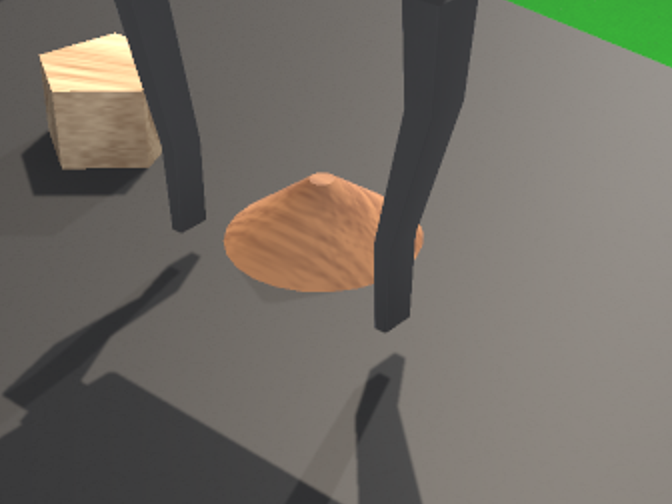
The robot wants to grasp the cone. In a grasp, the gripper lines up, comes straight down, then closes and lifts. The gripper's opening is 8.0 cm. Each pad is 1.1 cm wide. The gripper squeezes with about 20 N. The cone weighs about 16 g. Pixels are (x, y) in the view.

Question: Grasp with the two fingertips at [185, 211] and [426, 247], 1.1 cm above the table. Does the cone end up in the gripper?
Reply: No
